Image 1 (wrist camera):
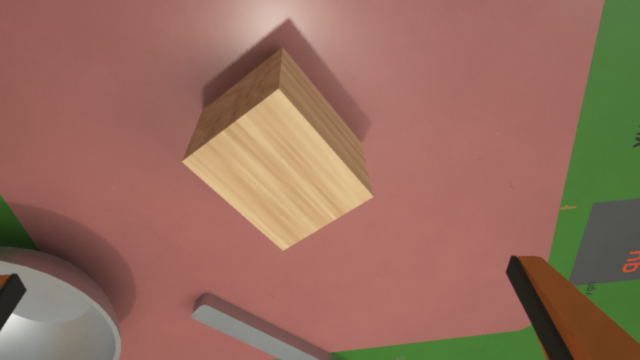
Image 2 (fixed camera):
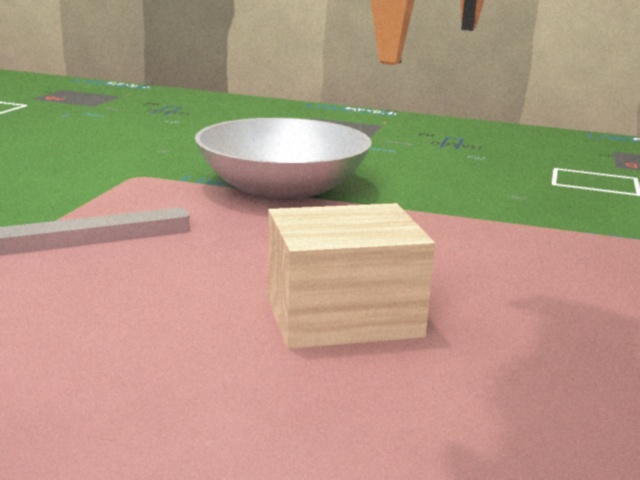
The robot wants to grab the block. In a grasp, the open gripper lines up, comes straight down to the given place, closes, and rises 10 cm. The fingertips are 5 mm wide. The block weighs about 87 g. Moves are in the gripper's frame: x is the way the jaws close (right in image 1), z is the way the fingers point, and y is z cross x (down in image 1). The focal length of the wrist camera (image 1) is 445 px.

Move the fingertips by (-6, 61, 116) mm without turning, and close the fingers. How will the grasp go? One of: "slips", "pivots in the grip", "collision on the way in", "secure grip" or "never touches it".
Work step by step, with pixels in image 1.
Open fingertips: (175, 189) and (383, 182)
Their height above the table: 11 mm
Way in: clear.
The fingers overlap it by 34 mm from their tips.
They meet a corner or a slope.
That's too steep for friction to hold.
Answer: slips

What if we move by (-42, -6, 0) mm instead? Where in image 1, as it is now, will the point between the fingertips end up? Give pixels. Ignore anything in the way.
(67, 258)

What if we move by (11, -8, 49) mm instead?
(311, 130)
